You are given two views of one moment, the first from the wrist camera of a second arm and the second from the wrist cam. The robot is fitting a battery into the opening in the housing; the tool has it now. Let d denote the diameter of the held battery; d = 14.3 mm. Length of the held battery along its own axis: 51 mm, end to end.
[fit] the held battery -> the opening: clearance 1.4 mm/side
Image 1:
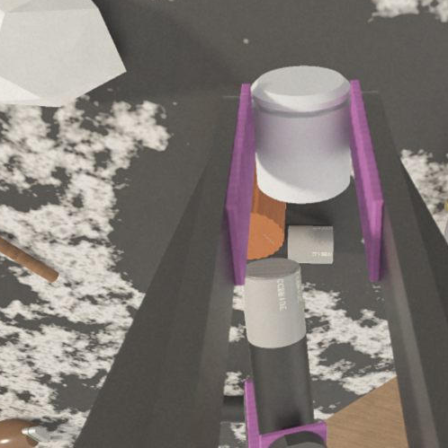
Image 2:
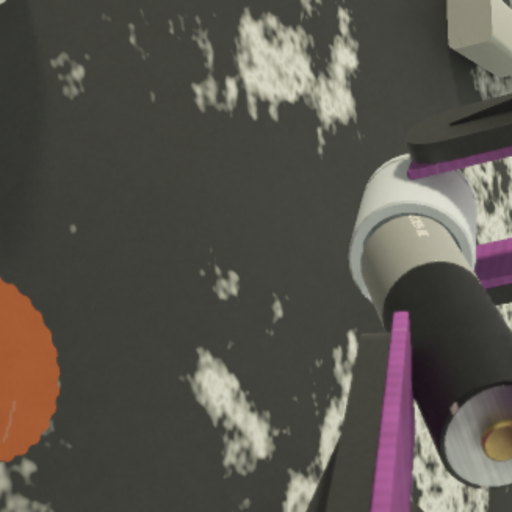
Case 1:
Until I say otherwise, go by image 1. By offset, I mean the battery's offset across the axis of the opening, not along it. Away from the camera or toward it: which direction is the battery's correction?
Away from the camera.
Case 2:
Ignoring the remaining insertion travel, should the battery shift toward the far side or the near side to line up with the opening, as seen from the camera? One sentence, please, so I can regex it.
It should shift toward the far side.
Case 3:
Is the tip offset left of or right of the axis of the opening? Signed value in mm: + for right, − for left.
-9
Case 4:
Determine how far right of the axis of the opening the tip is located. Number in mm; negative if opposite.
-9
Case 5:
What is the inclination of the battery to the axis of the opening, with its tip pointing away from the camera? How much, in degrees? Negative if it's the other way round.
15.5
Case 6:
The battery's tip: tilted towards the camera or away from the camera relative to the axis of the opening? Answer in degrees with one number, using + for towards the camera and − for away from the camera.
-15.5
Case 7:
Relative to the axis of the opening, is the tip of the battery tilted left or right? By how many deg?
left, 2.7°
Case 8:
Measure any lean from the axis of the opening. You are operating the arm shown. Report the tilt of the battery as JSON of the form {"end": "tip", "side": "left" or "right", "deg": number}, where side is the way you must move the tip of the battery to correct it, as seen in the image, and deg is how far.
{"end": "tip", "side": "right", "deg": 2.7}
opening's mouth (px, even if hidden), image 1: [303, 180]
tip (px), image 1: [269, 267]
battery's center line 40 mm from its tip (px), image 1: [285, 417]
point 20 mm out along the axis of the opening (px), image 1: [306, 253]
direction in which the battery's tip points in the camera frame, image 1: [-0.09, -0.97, -0.22]
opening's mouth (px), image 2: [411, 261]
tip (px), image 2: [408, 261]
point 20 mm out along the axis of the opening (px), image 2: [402, 316]
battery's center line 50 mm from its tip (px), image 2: [501, 437]
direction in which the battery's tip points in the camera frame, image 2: [-0.24, -0.53, 0.81]
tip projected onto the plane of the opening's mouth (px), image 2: [417, 206]
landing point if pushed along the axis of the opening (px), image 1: [264, 190]
